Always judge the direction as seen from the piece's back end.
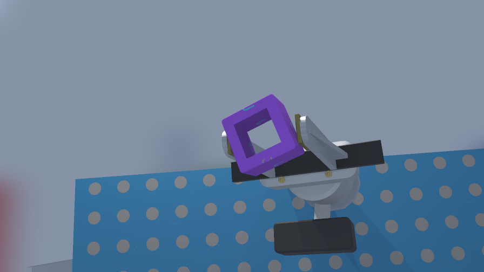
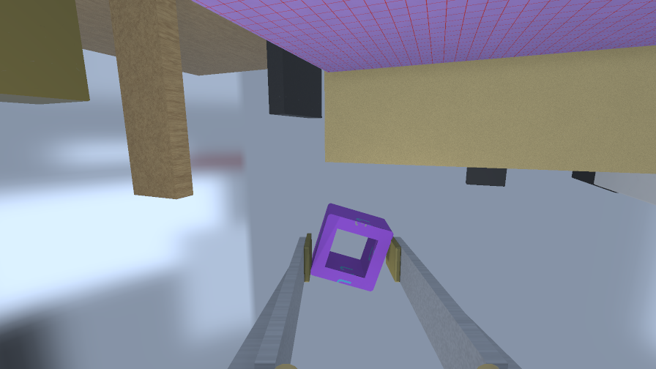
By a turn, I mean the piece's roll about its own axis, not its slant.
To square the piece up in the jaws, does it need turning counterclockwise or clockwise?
Counterclockwise

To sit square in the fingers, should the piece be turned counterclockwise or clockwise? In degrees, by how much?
17° counterclockwise
